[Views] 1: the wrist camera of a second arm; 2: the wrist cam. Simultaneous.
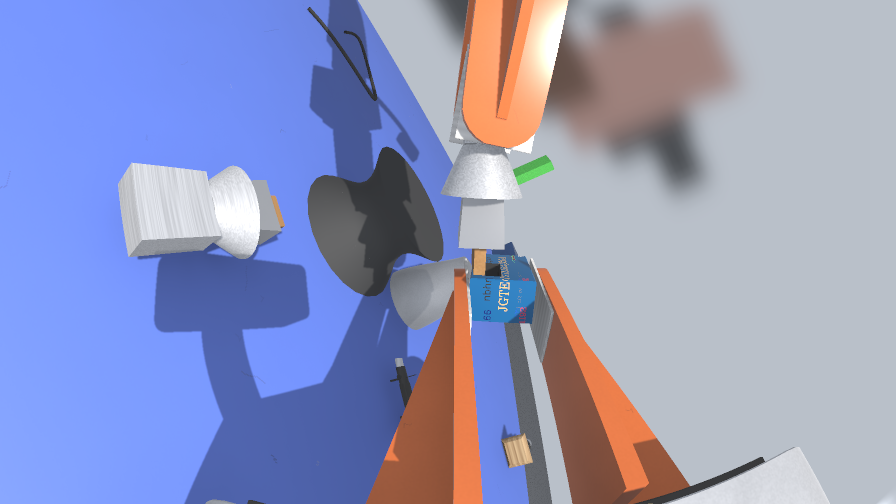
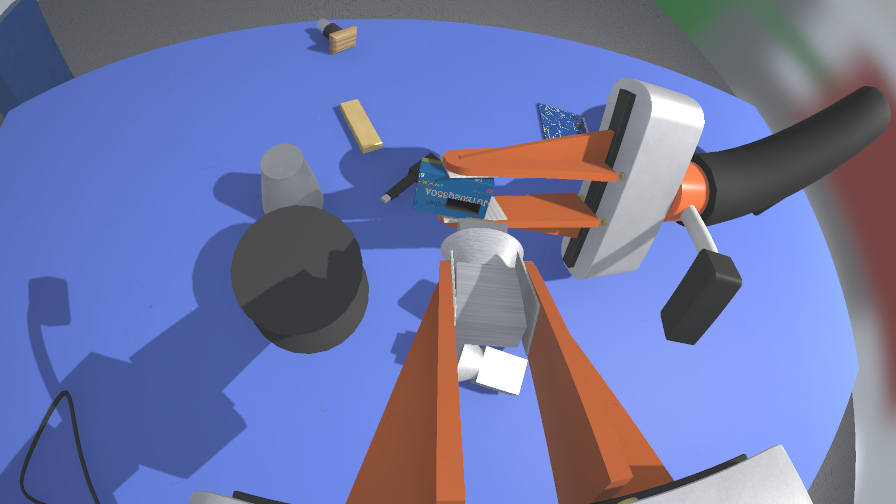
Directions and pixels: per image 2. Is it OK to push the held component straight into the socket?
Not yet. Twist the held component 6 degrees clockwise, as seen from its tail end. Shift the held component 9 mm left and 8 mm to the near side. Then slide it straight in.
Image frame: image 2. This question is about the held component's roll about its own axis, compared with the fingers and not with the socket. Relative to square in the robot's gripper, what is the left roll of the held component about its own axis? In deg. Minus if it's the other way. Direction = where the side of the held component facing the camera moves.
-5
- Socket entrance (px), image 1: [492, 269]
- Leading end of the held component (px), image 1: [477, 269]
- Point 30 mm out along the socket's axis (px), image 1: [496, 189]
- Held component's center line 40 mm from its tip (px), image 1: [482, 152]
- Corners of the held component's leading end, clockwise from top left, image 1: [471, 263], [481, 263], [484, 275], [473, 275]
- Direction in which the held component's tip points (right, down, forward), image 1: [-0.03, 0.98, 0.22]
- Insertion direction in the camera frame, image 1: [-0.03, 0.98, 0.22]
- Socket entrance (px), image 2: [462, 206]
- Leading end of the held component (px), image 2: [479, 221]
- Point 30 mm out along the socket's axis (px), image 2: [463, 241]
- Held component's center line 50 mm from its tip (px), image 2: [485, 289]
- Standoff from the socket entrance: 3 mm
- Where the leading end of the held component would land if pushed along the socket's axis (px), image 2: [479, 218]
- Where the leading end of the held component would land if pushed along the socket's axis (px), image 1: [477, 276]
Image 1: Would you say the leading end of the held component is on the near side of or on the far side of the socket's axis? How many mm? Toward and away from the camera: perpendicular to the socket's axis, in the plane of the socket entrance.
Near side, 11 mm
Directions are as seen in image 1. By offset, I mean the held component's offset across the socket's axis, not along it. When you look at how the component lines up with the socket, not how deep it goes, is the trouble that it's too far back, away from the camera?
No
